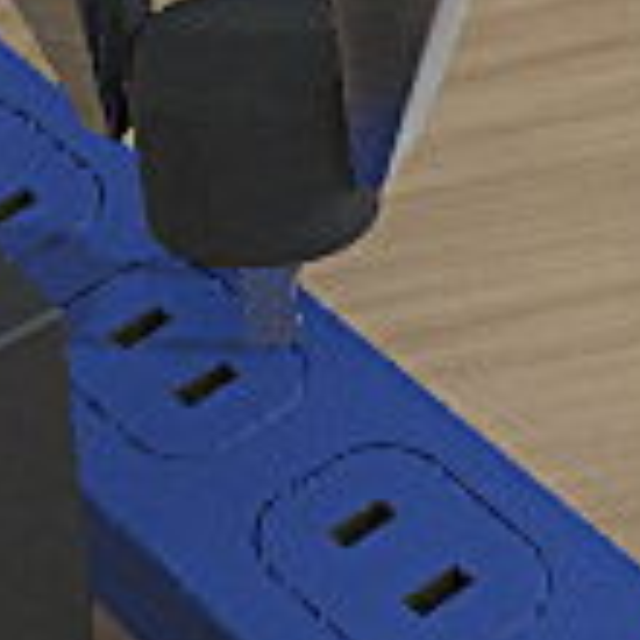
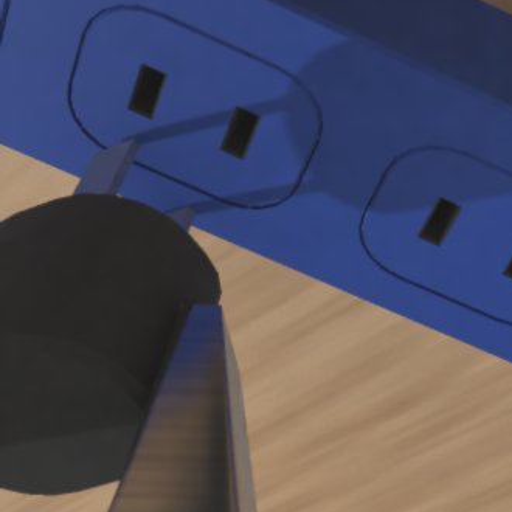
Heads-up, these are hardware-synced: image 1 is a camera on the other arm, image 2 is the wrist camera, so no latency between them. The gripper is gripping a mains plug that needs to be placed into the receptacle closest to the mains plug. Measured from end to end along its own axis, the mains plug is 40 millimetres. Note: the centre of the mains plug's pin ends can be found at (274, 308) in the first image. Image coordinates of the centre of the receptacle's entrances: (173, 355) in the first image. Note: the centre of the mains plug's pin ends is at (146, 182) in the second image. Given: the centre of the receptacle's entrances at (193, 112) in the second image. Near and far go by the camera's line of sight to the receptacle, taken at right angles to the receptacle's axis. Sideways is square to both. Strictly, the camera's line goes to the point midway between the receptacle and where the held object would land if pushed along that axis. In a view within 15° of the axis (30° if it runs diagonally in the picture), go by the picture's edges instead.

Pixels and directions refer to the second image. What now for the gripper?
Swing the mains plug's tail end 6° left, pivoting on its tip. Turn it 40° counterclockwise, as seen from its tail end. Shift the mains plug 14.3 mm closer to the camera. Then slide it straight in.

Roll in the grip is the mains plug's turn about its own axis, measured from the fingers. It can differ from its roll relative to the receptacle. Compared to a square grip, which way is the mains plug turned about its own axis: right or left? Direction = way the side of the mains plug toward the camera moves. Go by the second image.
Left
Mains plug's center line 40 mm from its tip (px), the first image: (246, 43)
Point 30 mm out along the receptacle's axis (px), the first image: (164, 174)
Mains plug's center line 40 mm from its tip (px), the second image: (32, 426)
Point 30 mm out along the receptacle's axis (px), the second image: (88, 272)
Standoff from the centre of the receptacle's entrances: 0.8 mm
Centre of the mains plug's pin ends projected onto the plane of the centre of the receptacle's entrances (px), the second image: (149, 178)
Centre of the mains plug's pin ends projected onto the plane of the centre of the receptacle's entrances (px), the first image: (274, 312)

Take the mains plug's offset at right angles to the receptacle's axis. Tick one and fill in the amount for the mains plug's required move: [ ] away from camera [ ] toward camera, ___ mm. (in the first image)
Toward camera, 6.7 mm

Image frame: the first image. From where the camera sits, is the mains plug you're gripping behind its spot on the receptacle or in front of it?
Behind
